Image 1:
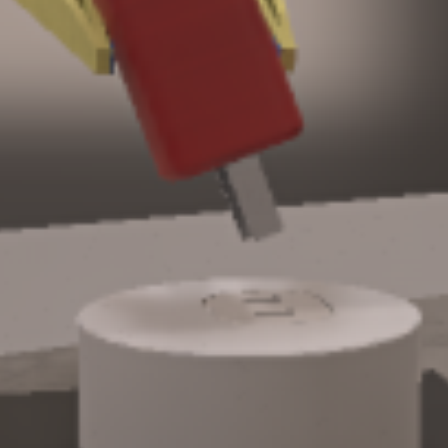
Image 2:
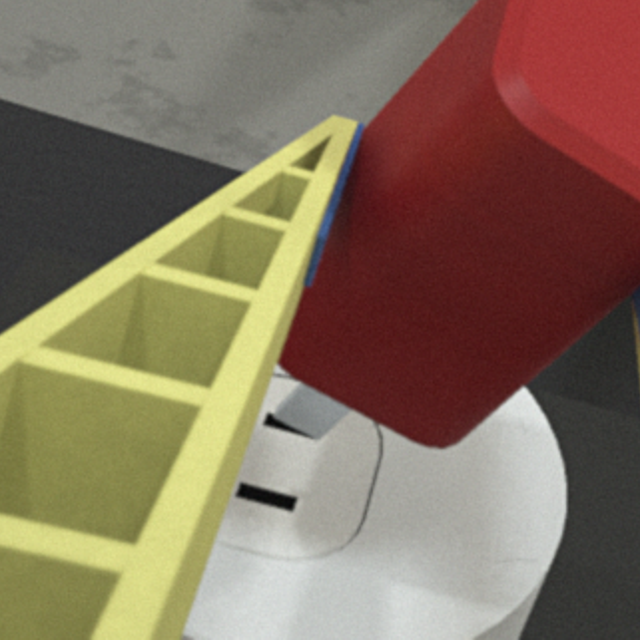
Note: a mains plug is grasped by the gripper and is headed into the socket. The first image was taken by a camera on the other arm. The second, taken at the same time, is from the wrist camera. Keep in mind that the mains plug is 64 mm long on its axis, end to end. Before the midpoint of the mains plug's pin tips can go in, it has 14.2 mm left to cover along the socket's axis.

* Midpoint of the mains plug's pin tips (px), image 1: (263, 235)
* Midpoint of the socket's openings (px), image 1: (267, 305)
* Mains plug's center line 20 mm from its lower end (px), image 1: (227, 141)
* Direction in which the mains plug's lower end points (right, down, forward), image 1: [0.35, 0.93, 0.10]
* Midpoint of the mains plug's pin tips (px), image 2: (310, 384)
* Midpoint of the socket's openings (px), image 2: (279, 460)
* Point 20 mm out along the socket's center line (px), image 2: (315, 342)
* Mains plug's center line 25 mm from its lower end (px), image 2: (419, 275)
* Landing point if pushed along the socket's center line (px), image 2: (285, 466)
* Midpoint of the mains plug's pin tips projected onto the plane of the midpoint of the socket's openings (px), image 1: (262, 305)
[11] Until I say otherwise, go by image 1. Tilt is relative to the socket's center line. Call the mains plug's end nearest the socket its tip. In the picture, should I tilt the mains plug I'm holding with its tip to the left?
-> Yes
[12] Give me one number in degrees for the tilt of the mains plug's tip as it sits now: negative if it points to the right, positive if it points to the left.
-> -21°
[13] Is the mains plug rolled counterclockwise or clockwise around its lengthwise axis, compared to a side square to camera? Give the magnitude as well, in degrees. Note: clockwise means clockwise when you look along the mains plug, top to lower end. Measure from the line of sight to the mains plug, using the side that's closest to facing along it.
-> Unclear from this view: probably between 2 degrees counterclockwise and 31 degrees counterclockwise. I'd look again from closer, or from another side.
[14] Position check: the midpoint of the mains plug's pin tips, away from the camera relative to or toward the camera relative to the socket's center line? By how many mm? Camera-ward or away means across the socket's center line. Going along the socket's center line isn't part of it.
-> 0.5 mm away
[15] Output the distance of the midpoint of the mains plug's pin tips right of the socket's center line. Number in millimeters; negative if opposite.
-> -1.0
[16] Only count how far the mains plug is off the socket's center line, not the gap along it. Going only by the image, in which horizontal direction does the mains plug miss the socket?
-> Leftward
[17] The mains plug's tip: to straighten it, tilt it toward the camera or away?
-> Away, by 5°.
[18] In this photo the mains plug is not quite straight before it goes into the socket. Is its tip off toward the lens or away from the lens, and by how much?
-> Toward the lens, 5°
